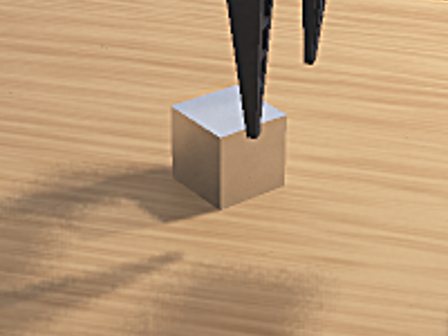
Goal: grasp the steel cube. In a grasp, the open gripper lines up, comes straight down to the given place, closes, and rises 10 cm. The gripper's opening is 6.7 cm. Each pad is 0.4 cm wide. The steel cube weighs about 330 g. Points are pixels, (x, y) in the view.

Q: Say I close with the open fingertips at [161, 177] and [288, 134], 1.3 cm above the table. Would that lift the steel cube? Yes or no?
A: Yes
